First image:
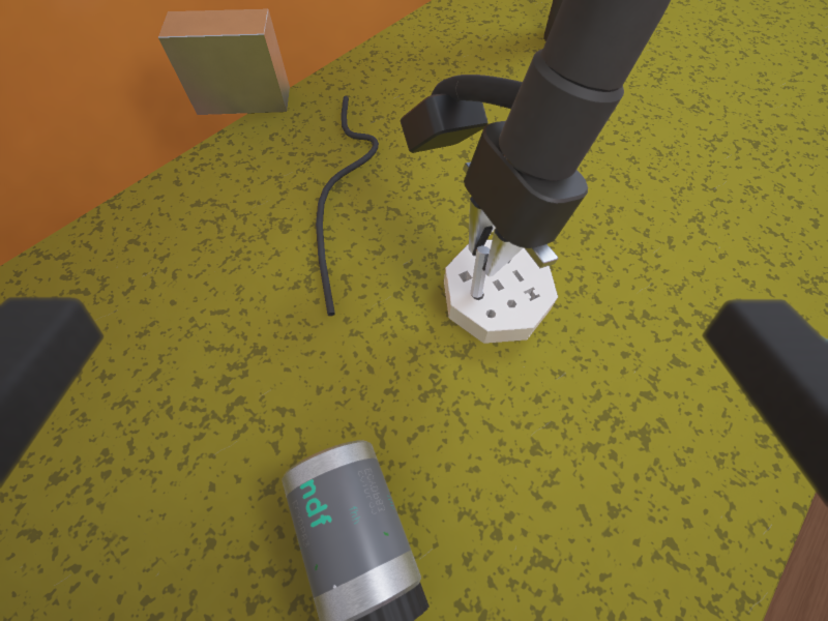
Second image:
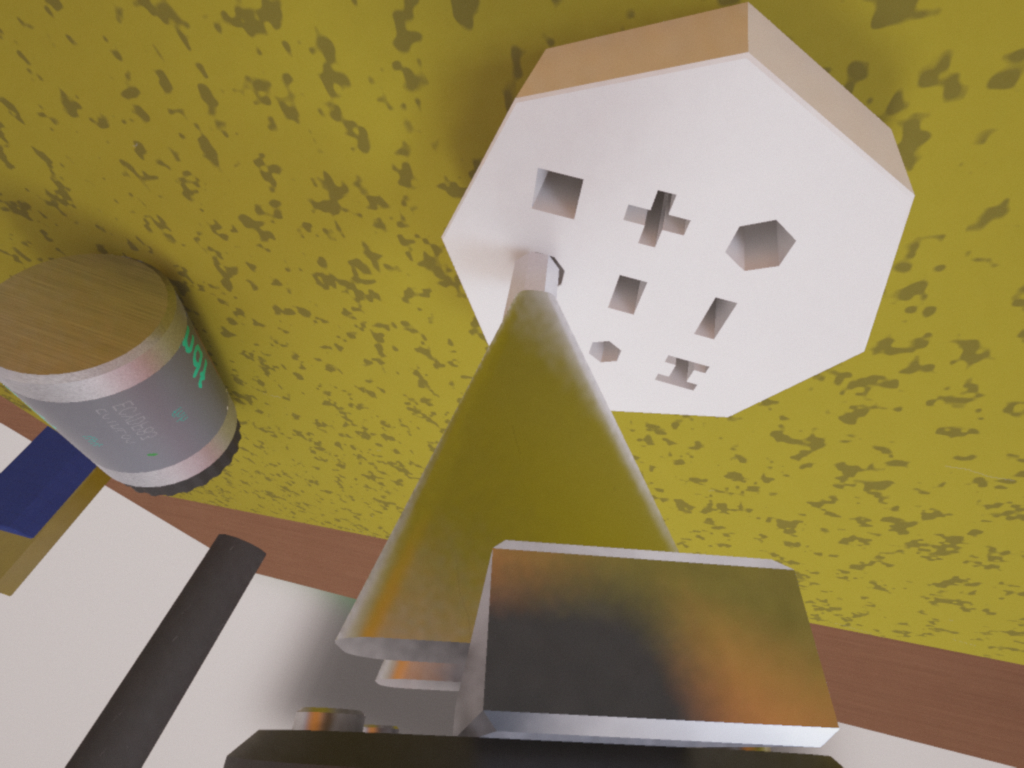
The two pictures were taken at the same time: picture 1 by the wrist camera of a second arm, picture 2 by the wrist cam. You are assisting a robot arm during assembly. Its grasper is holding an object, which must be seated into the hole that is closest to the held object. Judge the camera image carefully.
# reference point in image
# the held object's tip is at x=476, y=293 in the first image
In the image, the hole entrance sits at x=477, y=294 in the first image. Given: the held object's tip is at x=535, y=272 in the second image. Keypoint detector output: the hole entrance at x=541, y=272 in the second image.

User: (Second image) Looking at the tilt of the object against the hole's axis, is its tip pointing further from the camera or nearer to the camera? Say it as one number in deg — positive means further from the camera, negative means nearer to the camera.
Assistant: 15

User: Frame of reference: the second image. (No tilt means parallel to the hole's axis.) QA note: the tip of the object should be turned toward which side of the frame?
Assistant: Right

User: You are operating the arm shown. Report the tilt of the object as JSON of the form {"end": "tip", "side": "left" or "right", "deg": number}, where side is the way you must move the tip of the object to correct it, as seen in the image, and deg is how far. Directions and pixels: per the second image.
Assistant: {"end": "tip", "side": "right", "deg": 6}

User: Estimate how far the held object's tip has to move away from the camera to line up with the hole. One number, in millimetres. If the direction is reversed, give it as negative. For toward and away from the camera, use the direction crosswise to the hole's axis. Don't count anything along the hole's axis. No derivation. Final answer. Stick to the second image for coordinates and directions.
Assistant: 0.6
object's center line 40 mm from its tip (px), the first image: x=483, y=251
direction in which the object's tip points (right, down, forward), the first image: [-0.02, 0.69, 0.72]
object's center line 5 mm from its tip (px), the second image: x=533, y=283
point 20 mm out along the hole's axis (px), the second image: x=516, y=339
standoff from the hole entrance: 1.4 mm
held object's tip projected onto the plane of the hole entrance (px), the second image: x=537, y=268
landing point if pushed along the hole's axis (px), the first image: x=476, y=294
